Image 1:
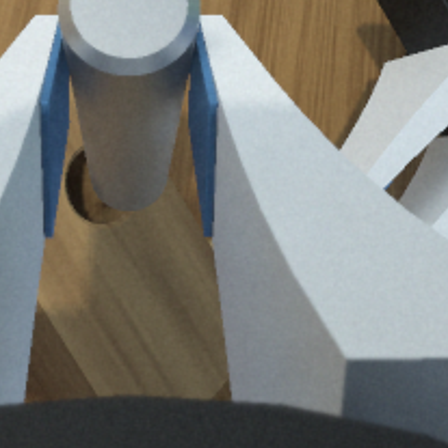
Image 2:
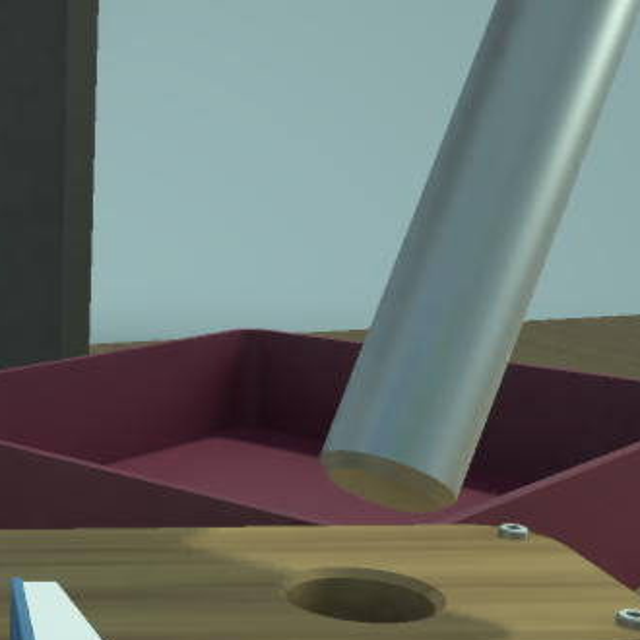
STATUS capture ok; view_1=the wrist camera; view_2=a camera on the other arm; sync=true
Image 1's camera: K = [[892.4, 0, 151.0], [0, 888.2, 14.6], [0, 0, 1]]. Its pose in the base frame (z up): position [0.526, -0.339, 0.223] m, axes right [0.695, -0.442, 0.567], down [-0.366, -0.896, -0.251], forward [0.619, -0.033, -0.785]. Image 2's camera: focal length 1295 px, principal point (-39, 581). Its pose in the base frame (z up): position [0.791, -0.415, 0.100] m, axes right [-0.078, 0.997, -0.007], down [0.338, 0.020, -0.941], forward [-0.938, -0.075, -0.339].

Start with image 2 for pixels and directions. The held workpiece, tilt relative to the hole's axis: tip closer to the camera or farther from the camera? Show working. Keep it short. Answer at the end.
If it were straight, the held workpiece would be seen about 75° from end-on
It's seen about 105° from end-on
Its back end leans 105 - 75 = 30° farther from the camera, so its tip points closer to the camera
Final answer: closer
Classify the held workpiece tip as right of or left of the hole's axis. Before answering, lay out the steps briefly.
Tip at (381, 491), hole at (360, 593)
Gap along the axis ≈ 13.3 mm
Pushed straight in, it lands at (371, 591)
Its miss has a component of 10.4 px right
Scale that way ≈ 8.2 px/mm
Offset = 10.4 / 8.2 = 1.3 mm
Final answer: right
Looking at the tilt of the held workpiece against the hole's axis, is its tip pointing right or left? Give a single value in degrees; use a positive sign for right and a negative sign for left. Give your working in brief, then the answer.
Tip at (381, 491)
50 mm back along its center line: (518, 132)
If it were straight, that would be at (428, 58)
The difference has a component of 107.3 px right
At about 8.93 px/mm, that's 107.3 / 8.93 = 12.0 mm
Its back end leans asin(12.0 / 50) = 14° that way, so its tip points left
Final answer: -14
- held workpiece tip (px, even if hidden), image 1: (128, 173)
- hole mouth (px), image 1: (103, 184)
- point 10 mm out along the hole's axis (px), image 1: (126, 179)
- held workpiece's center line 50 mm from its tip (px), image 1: (129, 114)
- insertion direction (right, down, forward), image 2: [0.01, 0.94, 0.34]
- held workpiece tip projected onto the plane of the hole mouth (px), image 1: (97, 180)
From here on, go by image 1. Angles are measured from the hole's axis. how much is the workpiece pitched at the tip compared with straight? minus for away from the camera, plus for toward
-32°
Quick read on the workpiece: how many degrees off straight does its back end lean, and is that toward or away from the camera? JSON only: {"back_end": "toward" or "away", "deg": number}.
{"back_end": "toward", "deg": 32}
